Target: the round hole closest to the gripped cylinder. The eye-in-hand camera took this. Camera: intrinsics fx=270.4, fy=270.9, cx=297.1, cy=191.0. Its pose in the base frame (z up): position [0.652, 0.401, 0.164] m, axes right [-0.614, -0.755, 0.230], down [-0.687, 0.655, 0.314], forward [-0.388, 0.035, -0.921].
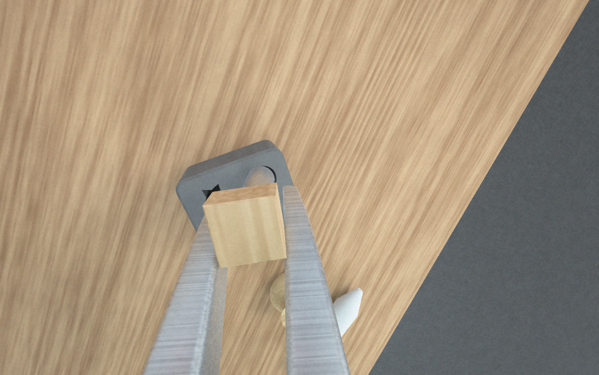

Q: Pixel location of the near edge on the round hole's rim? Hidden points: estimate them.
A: (258, 166)

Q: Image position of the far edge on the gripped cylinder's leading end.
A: (265, 191)

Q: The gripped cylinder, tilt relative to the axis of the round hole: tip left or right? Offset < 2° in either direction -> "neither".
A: Right

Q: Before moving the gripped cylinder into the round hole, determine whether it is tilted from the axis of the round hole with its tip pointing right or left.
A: Right

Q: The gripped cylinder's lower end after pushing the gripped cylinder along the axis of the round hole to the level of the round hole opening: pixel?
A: (259, 175)

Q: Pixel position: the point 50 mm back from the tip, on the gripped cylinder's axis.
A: (246, 231)

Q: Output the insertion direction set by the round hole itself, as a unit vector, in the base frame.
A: [0.00, 0.00, -1.00]

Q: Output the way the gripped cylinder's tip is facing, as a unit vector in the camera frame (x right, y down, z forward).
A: [-0.05, -0.33, 0.94]

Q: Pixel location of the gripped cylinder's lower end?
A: (260, 179)

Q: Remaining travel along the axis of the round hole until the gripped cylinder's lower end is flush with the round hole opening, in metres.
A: 0.005 m

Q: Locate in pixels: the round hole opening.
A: (263, 179)

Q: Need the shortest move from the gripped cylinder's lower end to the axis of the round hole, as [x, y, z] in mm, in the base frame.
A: [-2.2, -0.1, 0.0]

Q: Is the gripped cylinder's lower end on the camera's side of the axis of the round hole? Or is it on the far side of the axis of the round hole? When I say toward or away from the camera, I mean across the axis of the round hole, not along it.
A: Camera's side

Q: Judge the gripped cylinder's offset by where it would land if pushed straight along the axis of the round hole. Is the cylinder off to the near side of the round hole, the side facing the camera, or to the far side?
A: near

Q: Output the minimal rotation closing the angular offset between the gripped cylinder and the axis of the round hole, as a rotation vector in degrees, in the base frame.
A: [8, -6, 0]

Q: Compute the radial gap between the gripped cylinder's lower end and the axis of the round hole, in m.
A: 0.002 m
